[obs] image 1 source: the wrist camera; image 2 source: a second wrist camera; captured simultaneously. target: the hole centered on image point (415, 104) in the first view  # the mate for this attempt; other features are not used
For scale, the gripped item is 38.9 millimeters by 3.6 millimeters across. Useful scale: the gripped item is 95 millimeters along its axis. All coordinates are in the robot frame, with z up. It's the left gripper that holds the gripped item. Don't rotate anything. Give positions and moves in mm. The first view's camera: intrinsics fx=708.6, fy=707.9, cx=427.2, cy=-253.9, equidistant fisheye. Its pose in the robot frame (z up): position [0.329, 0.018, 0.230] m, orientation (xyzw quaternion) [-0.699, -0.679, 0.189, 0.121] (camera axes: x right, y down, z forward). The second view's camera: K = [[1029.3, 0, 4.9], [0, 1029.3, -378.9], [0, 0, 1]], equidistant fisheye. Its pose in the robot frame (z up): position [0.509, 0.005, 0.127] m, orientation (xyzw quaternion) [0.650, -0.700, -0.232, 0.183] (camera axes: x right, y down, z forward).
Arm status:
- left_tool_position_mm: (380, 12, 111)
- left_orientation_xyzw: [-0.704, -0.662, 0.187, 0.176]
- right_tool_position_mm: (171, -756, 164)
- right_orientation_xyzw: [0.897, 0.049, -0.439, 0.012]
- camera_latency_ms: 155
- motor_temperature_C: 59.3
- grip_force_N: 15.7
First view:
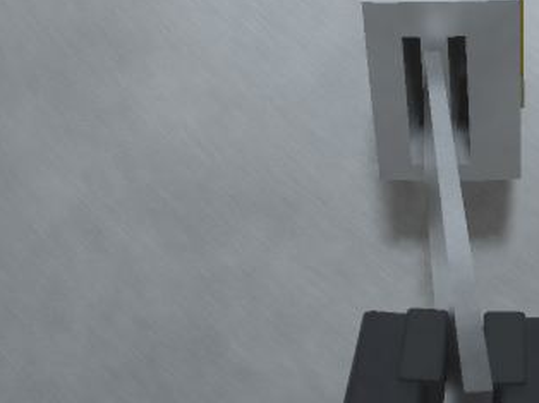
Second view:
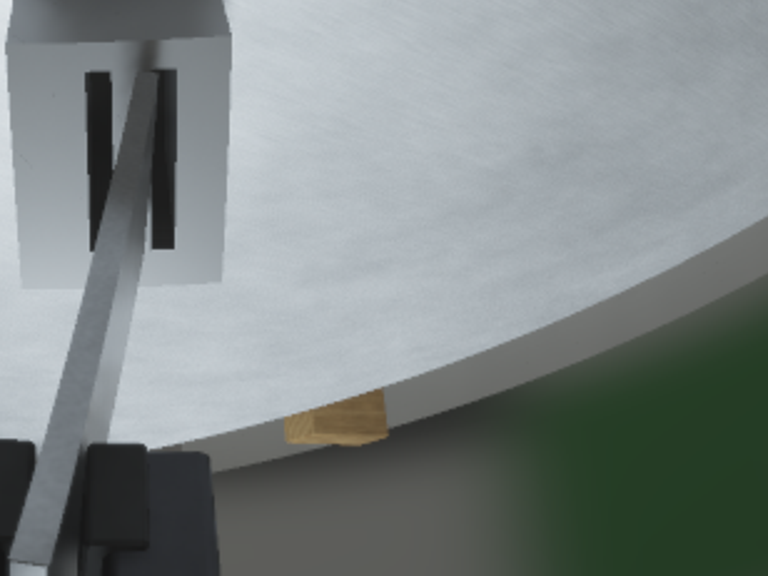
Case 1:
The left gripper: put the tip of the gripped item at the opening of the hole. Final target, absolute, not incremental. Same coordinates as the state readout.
(377, 8, 109)
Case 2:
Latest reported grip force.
15.7 N
